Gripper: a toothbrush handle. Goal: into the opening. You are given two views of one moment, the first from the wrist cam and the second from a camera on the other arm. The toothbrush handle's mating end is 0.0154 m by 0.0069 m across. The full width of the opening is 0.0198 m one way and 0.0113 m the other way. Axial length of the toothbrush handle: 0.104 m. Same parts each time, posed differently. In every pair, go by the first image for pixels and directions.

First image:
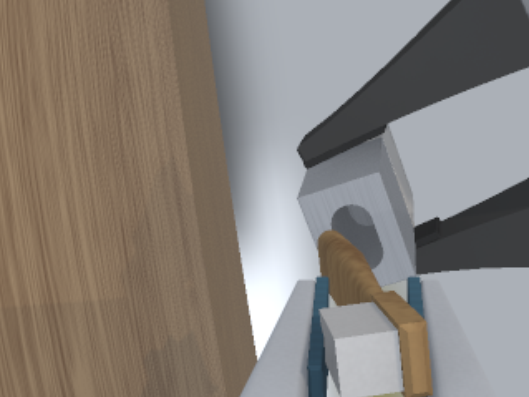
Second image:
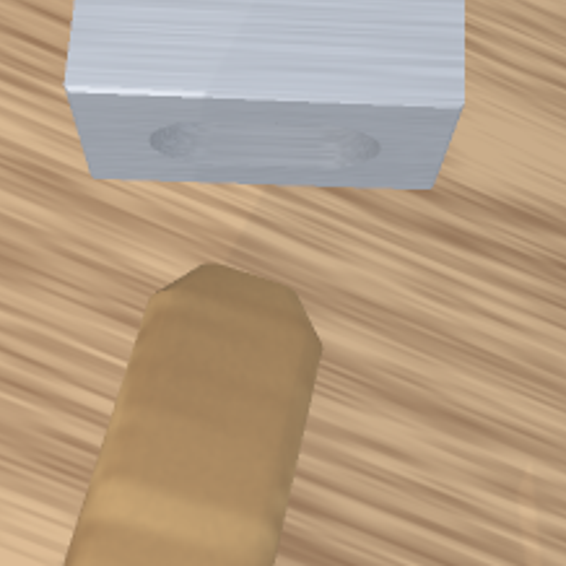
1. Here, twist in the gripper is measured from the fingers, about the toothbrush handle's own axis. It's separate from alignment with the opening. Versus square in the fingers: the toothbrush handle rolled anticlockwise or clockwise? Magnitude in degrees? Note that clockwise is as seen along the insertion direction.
6° anticlockwise
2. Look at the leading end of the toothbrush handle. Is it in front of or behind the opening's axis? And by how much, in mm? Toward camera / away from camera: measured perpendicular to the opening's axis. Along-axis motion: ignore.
2.2 mm behind
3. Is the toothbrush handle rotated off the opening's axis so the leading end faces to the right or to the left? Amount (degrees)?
9° left
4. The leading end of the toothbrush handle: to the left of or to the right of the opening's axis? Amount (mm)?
6.1 mm left
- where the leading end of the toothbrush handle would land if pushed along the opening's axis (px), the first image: (333, 242)
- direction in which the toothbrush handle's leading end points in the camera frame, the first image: [-0.16, -0.18, 0.97]
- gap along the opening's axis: 10.5 mm

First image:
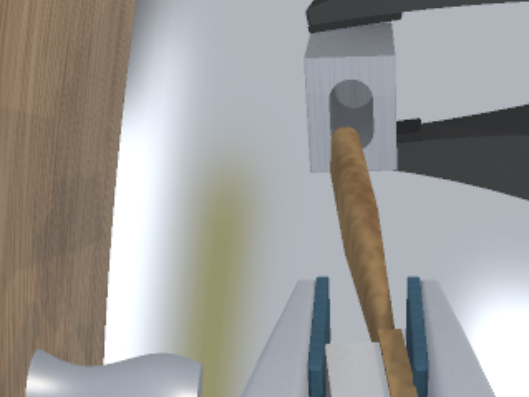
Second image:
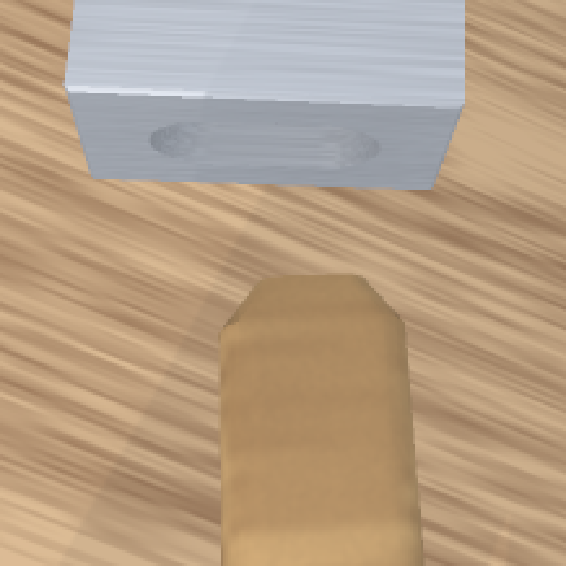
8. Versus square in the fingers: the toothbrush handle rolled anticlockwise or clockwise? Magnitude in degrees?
3° clockwise
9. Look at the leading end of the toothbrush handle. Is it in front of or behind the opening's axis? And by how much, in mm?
4.6 mm behind
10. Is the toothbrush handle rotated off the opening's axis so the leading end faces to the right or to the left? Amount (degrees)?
7° left
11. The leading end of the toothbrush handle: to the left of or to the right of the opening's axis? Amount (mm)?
1.6 mm left
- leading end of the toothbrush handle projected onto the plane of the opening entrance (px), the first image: (344, 132)
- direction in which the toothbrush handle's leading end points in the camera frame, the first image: [-0.12, -0.59, 0.80]
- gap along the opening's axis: 11.3 mm

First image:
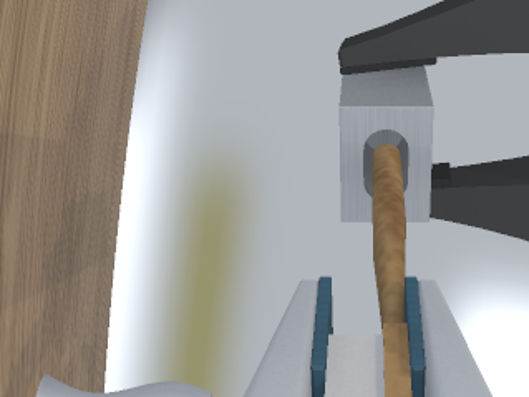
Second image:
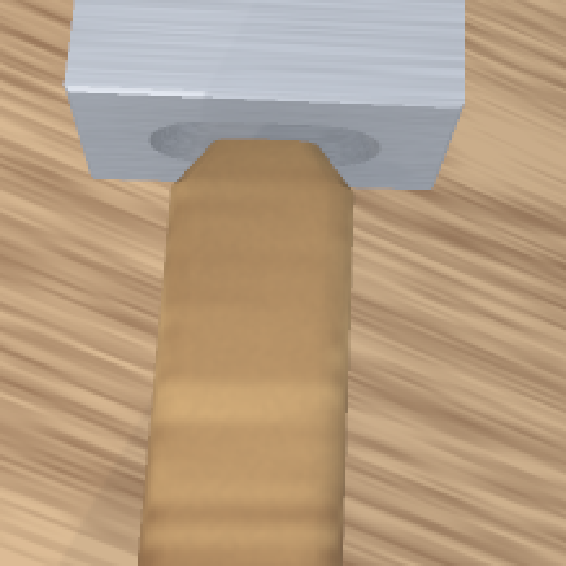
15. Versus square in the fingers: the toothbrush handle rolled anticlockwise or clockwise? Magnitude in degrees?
0°
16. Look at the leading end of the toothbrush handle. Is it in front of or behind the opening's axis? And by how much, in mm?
0.0 mm
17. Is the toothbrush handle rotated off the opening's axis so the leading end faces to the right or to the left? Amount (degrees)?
0°
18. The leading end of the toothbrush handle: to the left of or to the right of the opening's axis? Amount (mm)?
0.0 mm
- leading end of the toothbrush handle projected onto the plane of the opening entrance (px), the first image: (385, 166)
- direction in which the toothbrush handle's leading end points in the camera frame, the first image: [0.00, -0.52, 0.85]
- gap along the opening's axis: 0.1 mm
